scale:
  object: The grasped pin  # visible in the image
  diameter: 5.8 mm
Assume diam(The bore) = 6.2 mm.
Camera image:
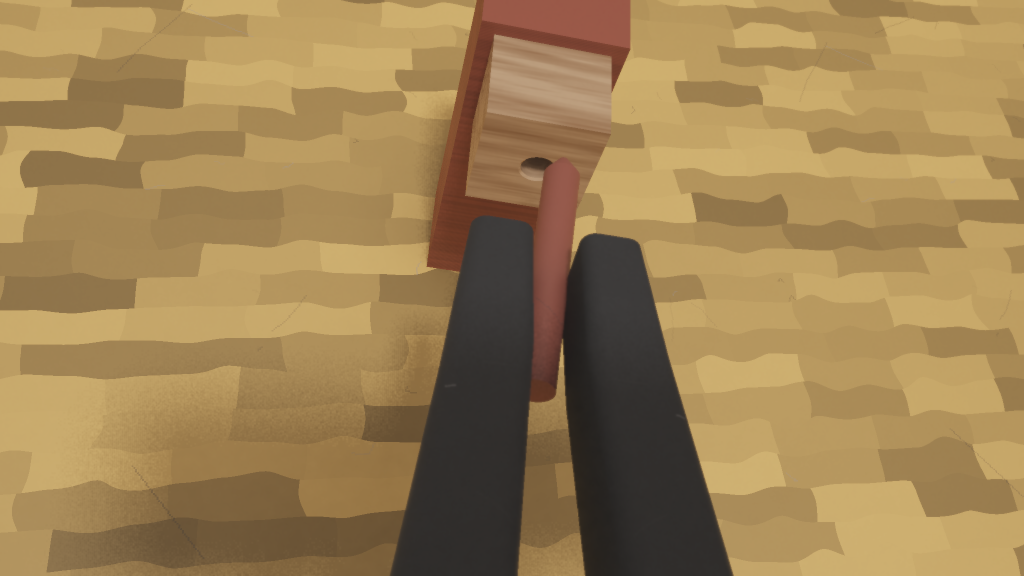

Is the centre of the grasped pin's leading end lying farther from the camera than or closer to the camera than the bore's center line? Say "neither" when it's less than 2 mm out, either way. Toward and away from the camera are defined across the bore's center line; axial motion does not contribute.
Closer
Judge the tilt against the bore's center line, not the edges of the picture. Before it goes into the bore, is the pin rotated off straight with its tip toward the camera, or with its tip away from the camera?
It's rotated with its tip away from the camera.
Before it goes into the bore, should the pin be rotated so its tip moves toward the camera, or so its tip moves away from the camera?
It should be rotated so its tip moves toward the camera.
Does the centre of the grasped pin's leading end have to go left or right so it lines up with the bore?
Left
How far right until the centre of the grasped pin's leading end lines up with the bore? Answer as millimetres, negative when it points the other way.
-4.4
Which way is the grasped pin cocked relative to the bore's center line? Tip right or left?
Right
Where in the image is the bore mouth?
[537, 169]
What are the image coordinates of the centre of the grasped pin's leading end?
[563, 160]
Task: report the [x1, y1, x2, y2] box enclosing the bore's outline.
[520, 158, 554, 179]
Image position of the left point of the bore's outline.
[520, 168]
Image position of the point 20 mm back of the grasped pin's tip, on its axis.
[551, 255]
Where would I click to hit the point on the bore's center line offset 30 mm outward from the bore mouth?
[529, 314]
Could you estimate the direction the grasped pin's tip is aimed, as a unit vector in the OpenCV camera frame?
[0.12, -0.78, 0.61]
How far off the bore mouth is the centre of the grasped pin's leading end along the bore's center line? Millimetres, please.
9.7 mm
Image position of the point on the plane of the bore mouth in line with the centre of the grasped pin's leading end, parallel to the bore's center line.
[565, 114]
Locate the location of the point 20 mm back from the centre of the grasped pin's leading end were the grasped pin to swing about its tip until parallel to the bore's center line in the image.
[559, 266]
